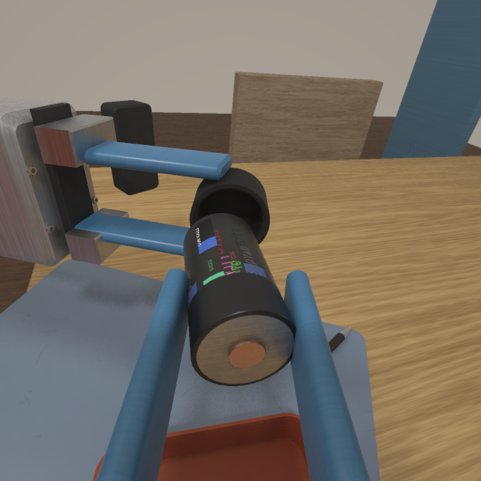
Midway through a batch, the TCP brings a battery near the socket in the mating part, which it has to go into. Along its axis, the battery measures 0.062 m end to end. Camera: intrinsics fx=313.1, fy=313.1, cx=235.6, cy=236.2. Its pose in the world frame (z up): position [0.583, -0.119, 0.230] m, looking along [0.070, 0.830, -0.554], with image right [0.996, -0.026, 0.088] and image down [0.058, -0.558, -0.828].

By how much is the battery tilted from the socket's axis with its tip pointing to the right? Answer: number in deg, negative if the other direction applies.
-11

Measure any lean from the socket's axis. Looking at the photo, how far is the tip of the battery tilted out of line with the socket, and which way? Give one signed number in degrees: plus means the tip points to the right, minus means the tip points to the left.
-11°
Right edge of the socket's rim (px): (263, 224)

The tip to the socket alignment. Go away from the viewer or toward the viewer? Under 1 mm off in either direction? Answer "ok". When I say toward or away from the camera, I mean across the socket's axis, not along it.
Toward

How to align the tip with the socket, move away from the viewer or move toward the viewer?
Toward
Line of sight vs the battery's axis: 33°
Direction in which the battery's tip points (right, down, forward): [-0.18, -0.50, 0.84]
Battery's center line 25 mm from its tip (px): (227, 277)
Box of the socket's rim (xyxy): [196, 190, 263, 250]

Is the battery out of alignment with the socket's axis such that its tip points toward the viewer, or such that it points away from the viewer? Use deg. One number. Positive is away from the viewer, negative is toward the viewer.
+1
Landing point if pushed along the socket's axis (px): (221, 229)

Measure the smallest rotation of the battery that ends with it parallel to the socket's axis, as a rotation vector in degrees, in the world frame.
[1, -1, -11]
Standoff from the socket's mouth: 14.3 mm

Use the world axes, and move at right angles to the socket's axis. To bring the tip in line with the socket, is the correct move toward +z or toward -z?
+z

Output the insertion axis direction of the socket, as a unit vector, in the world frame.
[0.04, 1.00, -0.04]
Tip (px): (219, 244)

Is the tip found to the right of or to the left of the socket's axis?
Left

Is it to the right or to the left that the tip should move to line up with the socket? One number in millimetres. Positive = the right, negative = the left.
+4.0
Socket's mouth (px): (229, 222)
